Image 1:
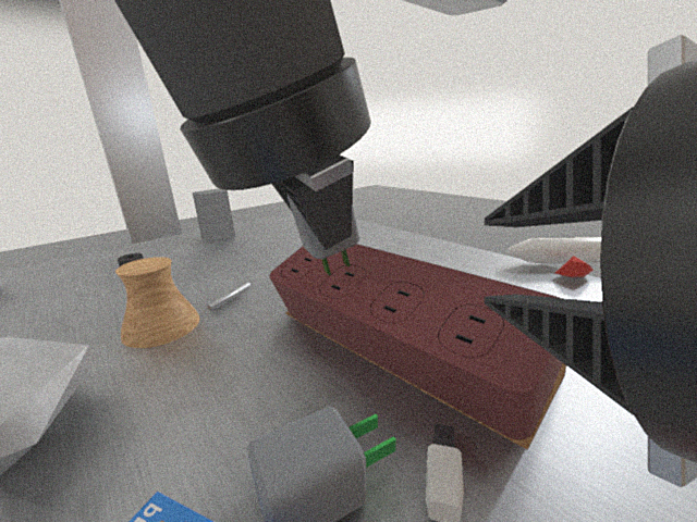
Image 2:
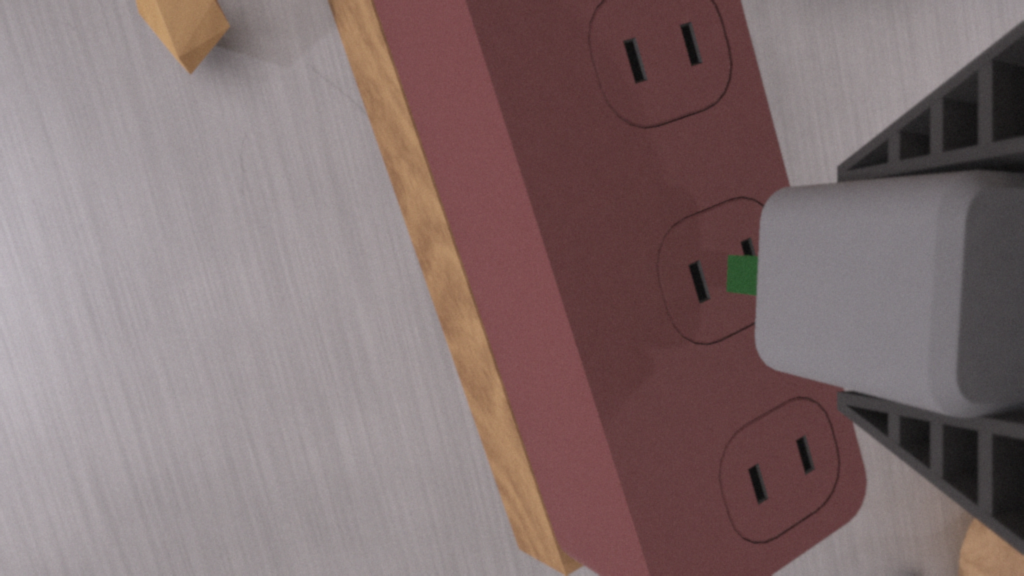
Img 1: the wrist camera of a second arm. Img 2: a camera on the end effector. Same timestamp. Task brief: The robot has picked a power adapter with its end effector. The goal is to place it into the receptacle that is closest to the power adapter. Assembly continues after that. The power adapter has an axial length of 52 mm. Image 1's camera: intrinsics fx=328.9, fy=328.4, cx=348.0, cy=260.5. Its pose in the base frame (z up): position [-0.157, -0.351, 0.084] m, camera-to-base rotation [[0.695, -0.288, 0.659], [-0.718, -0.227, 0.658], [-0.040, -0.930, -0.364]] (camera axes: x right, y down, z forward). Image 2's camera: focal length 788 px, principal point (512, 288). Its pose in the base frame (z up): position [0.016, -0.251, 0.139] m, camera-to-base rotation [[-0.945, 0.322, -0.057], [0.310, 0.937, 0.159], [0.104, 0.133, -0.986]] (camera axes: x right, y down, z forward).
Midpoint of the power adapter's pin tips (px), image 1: (337, 269)
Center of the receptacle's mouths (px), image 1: (342, 280)
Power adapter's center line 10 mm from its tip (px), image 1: (333, 255)
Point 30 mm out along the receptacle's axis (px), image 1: (327, 241)
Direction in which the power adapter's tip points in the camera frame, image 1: [0.20, 0.85, 0.50]
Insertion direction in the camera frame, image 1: [0.28, 0.77, 0.57]
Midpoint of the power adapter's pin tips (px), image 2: (761, 273)
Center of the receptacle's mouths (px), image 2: (725, 270)
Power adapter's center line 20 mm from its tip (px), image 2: (843, 280)
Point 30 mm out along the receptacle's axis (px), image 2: (861, 268)
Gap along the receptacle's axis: 8.9 mm
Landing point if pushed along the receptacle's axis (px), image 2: (726, 274)
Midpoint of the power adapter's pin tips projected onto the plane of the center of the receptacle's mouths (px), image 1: (342, 280)
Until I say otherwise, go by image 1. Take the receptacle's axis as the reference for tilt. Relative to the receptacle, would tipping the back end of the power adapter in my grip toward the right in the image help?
No
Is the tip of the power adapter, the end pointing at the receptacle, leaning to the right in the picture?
No
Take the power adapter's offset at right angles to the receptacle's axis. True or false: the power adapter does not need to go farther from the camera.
True
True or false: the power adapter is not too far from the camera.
False
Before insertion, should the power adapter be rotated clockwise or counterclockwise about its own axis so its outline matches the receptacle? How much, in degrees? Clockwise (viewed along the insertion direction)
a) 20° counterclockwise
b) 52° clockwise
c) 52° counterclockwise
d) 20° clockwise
a
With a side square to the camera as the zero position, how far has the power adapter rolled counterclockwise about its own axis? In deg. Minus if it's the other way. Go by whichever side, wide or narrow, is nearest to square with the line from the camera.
+17
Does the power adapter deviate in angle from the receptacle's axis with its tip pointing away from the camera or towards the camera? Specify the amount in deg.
5° towards
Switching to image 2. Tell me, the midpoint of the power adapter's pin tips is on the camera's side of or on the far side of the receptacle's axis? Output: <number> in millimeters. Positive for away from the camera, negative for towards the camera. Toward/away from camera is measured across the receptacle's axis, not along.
+0.2
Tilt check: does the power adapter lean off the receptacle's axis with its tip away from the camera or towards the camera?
Away
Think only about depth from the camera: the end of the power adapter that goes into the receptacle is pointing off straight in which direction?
Away from the camera
